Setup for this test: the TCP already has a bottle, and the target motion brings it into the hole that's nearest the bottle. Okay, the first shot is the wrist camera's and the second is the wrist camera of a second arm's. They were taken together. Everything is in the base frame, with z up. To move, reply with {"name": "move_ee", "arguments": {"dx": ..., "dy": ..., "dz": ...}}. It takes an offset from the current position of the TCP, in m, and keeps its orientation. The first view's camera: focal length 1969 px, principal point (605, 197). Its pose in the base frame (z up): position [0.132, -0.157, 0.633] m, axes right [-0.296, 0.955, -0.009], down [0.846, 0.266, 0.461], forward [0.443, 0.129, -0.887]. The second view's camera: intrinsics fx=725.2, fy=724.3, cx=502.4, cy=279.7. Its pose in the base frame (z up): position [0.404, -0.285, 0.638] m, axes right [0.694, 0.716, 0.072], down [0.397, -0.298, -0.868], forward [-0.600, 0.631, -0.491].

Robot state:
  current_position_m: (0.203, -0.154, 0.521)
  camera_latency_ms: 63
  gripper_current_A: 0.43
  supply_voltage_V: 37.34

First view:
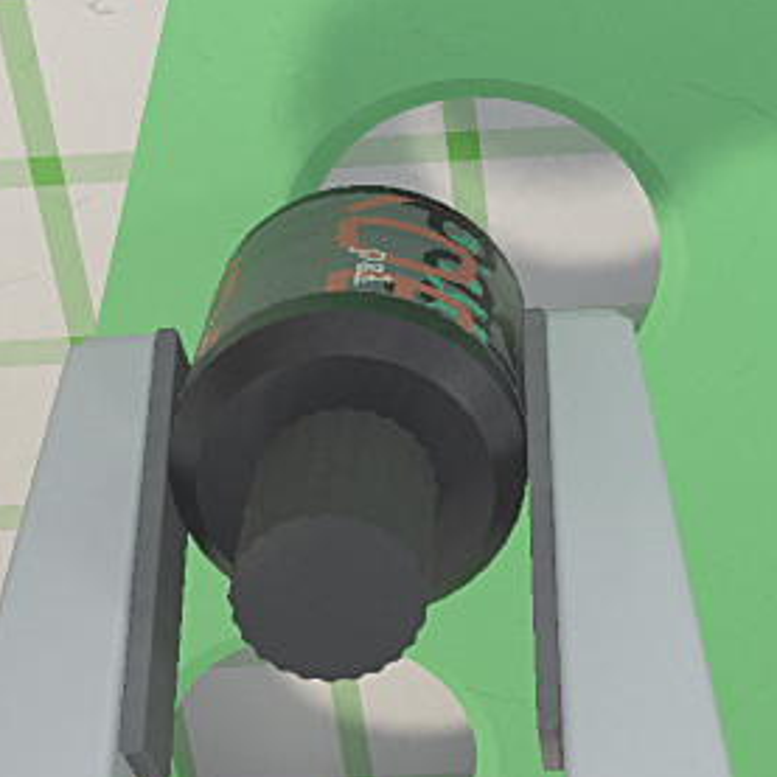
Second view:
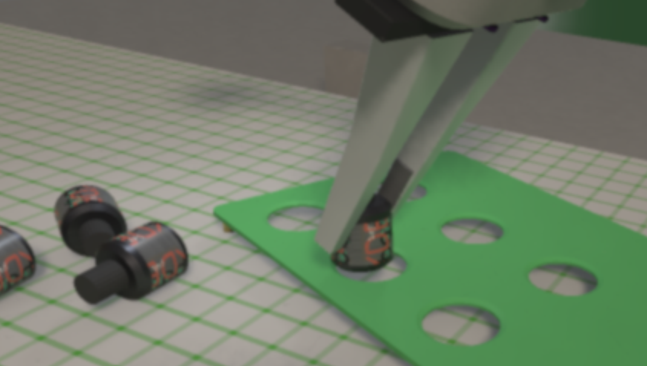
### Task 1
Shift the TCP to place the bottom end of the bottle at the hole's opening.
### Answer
{"name": "move_ee", "arguments": {"dx": -0.004, "dy": 0.007, "dz": -0.004}}

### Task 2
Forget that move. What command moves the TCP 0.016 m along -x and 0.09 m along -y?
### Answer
{"name": "move_ee", "arguments": {"dx": -0.016, "dy": -0.090, "dz": 0.000}}
